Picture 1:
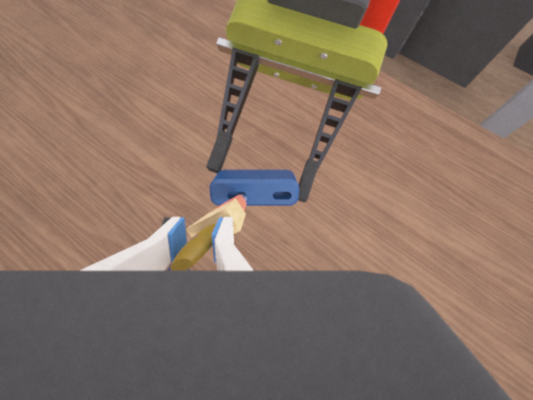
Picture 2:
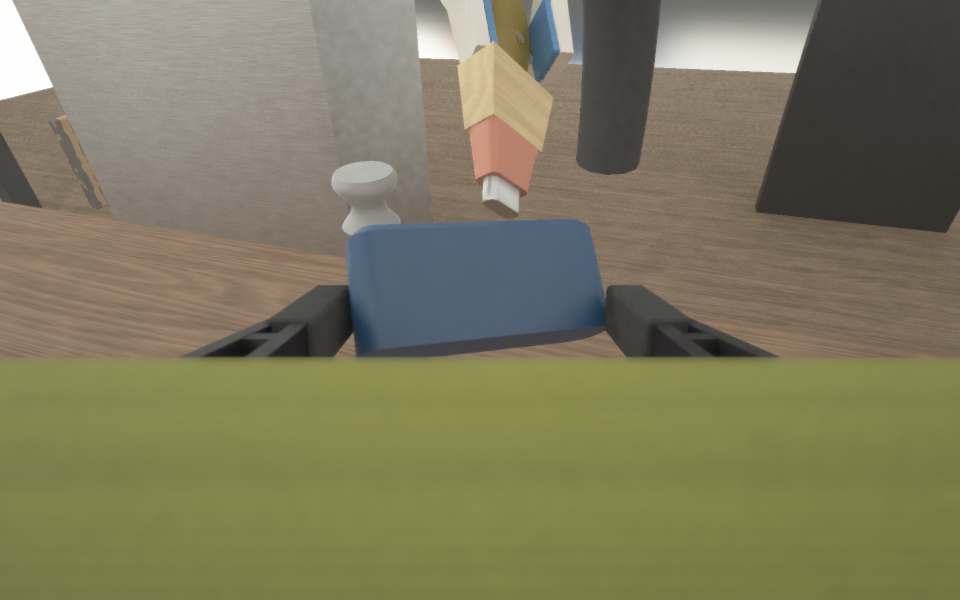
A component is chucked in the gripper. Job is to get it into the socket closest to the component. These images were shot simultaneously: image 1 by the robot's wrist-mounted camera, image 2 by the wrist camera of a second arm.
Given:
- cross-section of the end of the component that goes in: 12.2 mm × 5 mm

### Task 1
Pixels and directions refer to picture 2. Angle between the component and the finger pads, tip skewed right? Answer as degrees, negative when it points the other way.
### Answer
-13
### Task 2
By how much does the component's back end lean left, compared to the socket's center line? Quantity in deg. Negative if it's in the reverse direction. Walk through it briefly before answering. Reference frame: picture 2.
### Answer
Tip at (500, 209)
50 mm back along its center line: (508, 55)
If it were straight, that would be at (471, 46)
The difference has a component of 34.9 px right
At about 3.53 px/mm, that's 34.9 / 3.53 = 9.9 mm
Its back end leans asin(9.9 / 50) = 11° that way, so its tip points left
Final answer: -11
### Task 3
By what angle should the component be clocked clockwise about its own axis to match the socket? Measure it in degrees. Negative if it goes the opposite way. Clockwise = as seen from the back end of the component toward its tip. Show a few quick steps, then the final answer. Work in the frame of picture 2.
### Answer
Across its tip, its midline runs from (493, 211) to (508, 206)
Matched to the socket, that would run from (498, 213) to (503, 204)
So it's rolled about 31° counterclockwise
Final answer: 31
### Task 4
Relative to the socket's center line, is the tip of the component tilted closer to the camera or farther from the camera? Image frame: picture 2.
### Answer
Closer
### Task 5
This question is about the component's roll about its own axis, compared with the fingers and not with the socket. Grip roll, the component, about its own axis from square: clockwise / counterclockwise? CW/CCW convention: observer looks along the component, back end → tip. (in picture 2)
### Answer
Counterclockwise
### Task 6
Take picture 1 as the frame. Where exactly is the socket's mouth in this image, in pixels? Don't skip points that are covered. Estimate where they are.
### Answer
(236, 195)
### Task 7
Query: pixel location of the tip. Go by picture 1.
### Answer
(238, 200)
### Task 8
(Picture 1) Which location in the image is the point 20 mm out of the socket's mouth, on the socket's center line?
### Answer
(233, 207)
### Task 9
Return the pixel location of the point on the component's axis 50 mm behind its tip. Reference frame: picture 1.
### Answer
(203, 239)
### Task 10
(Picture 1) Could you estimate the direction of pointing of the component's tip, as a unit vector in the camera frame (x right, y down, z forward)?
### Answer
[0.23, -0.37, 0.90]
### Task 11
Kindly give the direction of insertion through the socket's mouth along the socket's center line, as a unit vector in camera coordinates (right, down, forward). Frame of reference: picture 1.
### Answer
[0.00, -0.36, 0.93]
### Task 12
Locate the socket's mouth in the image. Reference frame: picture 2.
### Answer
(513, 234)
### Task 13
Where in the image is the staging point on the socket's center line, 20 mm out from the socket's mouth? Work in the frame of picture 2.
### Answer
(500, 164)
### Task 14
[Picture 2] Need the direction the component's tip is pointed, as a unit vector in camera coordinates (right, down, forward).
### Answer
[-0.06, 0.94, -0.33]
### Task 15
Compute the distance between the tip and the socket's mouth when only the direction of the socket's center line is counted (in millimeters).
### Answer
7.2 mm
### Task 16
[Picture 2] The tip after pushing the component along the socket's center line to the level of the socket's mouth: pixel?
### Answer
(505, 235)
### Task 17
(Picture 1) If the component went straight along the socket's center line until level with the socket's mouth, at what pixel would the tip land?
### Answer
(239, 196)
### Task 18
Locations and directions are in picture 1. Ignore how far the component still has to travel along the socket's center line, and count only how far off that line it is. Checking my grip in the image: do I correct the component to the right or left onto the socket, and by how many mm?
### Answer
Left, 1.9 mm
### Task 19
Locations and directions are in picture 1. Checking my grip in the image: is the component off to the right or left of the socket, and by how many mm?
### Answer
Right, 1.9 mm
